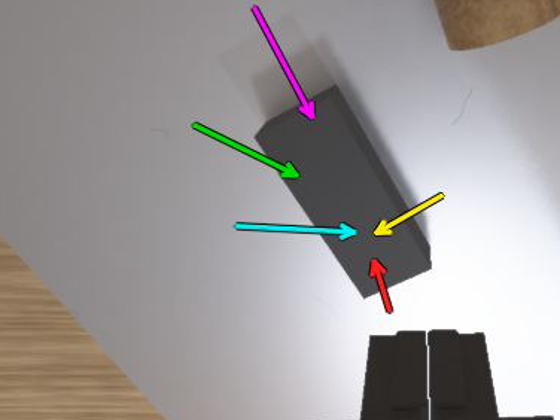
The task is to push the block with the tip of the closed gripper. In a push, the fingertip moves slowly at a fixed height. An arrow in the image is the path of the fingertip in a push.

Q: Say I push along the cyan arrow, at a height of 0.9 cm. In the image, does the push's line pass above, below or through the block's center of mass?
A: Below it

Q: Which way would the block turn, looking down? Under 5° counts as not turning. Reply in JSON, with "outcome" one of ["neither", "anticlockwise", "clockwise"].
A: {"outcome": "anticlockwise"}
